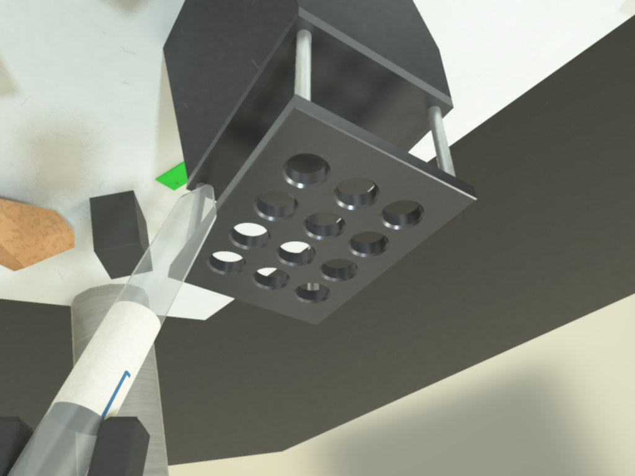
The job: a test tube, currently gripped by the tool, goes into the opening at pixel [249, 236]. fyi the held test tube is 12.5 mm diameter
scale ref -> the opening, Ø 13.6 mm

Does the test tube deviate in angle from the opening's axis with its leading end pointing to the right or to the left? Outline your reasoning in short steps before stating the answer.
Leading end at [208, 188]
50 mm back along its center line: [142, 305]
If it were straight, that would be at [184, 328]
The difference has a component of 42.8 px to the left
At about 4.06 px/mm, that's 42.8 / 4.06 = 10.5 mm
Its rear end leans asin(10.5 / 50) = 12° that way, so its leading end points to the right
Answer: right
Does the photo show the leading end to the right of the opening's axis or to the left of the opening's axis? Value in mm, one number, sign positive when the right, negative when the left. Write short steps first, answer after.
Leading end at [208, 188], opening at [249, 236]
Gap along the axis ≈ 4.0 mm
Pushed straight in, it lands at [210, 179]
Its miss has a component of 46.6 px to the left
Scale that way ≈ 2.97 px/mm
Offset = 46.6 / 2.97 = 15.7 mm
Answer: -15.7
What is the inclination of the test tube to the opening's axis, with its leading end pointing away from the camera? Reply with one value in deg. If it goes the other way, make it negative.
7
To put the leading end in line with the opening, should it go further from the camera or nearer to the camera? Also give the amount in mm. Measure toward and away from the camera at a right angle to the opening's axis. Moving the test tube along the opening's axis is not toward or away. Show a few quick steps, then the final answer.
Leading end at [208, 188], opening at [249, 236]
Gap along the axis ≈ 4.0 mm
Pushed straight in, it lands at [210, 179]
Its miss has a component of 51.2 px nearer to the camera
Scale that way ≈ 1.93 px/mm
Offset = 51.2 / 1.93 = 26.5 mm
Answer: 26.5 mm further
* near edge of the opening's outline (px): [251, 225]
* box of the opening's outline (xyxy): [230, 224, 268, 248]
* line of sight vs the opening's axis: 51°
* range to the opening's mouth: 19.9 cm
